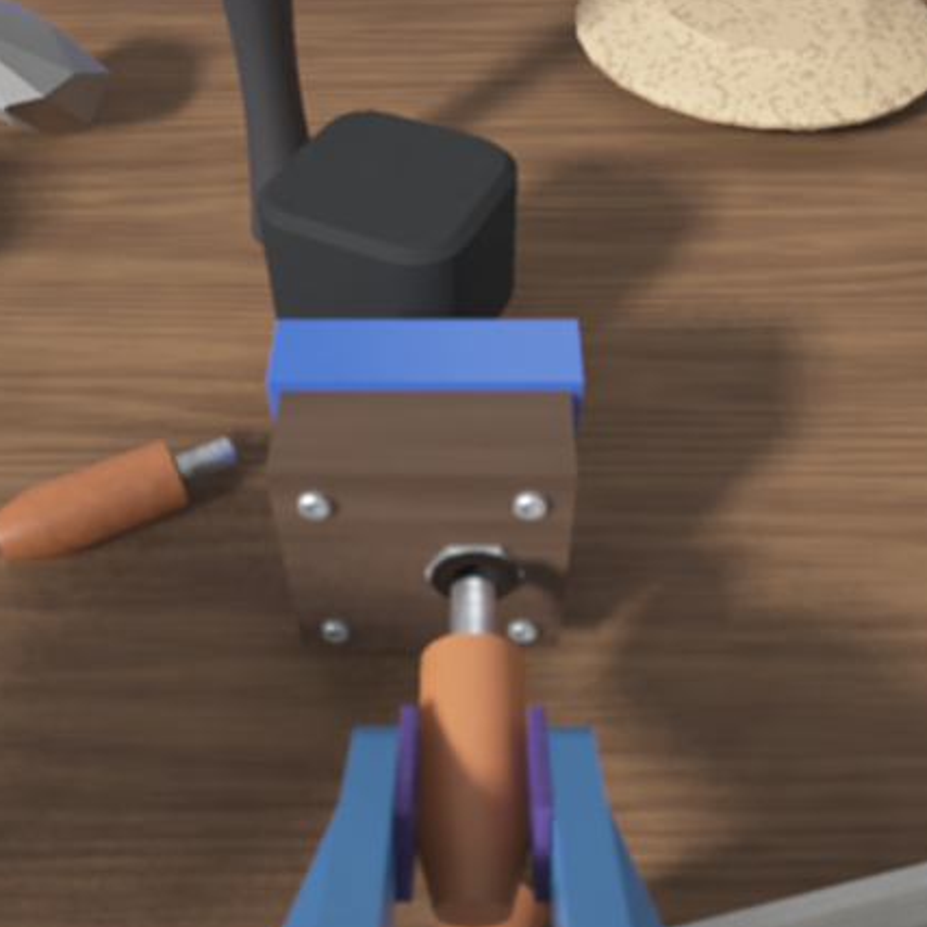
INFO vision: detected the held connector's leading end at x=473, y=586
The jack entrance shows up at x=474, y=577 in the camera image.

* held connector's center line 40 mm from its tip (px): x=473, y=910
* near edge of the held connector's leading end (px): x=473, y=576
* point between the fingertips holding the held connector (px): x=473, y=748
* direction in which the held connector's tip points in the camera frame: [0.00, -0.72, 0.69]
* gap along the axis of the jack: 7 mm
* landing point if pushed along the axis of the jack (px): x=473, y=543
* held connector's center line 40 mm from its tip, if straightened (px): x=473, y=914
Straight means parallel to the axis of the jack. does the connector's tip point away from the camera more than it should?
yes
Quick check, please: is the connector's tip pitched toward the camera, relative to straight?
No
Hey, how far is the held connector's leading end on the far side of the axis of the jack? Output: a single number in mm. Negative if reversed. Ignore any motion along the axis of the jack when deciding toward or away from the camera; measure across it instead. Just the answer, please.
-8
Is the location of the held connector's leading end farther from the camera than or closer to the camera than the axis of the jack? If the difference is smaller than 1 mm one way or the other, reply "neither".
closer
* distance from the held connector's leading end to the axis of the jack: 8 mm
